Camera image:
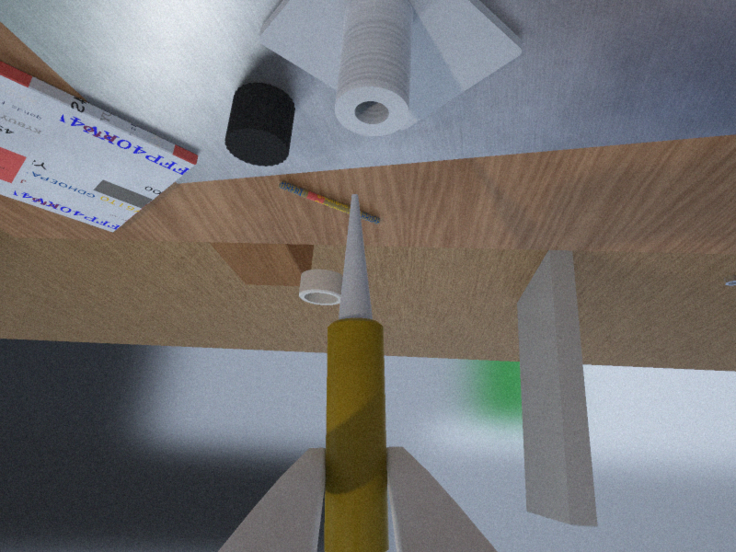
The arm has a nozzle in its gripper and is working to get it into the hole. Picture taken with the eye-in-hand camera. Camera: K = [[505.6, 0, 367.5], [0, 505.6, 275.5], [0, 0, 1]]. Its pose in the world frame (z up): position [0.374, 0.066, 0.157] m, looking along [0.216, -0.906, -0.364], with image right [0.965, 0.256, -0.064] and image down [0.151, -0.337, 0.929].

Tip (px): (354, 195)
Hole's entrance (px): (371, 113)
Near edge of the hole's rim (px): (372, 101)
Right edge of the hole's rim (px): (388, 114)
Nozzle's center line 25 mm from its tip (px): (355, 271)
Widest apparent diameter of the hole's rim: 35 px
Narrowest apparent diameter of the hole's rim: 23 px
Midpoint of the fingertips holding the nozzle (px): (356, 458)
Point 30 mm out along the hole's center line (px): (365, 193)
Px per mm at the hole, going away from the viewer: 2.0
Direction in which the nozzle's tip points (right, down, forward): [-0.01, -0.93, 0.36]
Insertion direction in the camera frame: [0.06, -0.93, 0.36]
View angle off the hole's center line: 51 degrees
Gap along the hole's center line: 30.0 mm
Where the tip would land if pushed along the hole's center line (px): (361, 115)

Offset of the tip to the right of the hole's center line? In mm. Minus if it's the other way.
-3.2

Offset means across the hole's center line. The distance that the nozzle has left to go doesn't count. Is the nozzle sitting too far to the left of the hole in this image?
Yes

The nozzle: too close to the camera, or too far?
Too far

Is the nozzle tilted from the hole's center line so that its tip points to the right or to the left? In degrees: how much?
4 degrees left

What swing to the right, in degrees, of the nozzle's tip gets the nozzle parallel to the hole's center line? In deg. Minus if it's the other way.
4

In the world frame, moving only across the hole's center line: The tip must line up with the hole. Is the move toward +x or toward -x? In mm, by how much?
2.8 mm +x

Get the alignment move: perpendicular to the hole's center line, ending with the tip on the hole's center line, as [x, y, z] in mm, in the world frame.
[2.8, 2.3, 0.0]

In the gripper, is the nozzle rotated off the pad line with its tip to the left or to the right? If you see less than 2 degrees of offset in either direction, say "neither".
neither

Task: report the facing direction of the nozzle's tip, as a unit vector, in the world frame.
[-0.08, -0.01, -1.00]

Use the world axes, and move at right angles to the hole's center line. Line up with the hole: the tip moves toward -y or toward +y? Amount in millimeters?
2.3 mm +y
